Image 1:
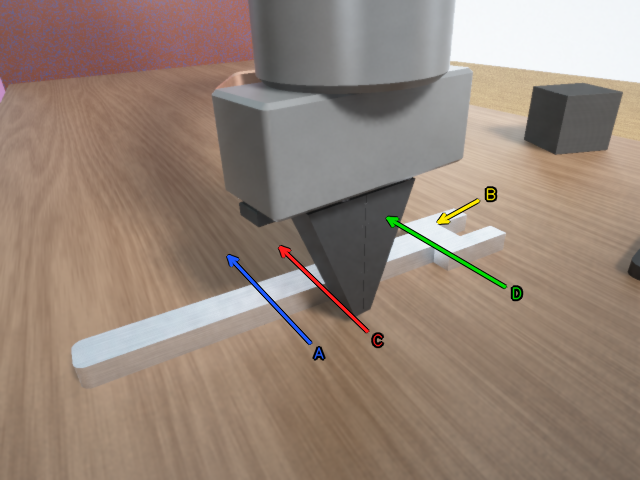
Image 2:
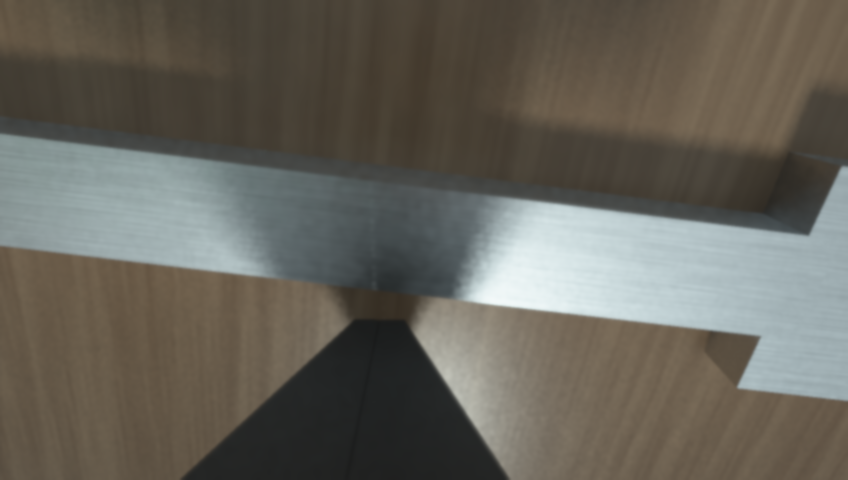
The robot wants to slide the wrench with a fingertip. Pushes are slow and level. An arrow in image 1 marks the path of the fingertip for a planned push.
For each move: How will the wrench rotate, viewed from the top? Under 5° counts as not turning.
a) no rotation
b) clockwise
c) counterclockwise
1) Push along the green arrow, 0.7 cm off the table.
c
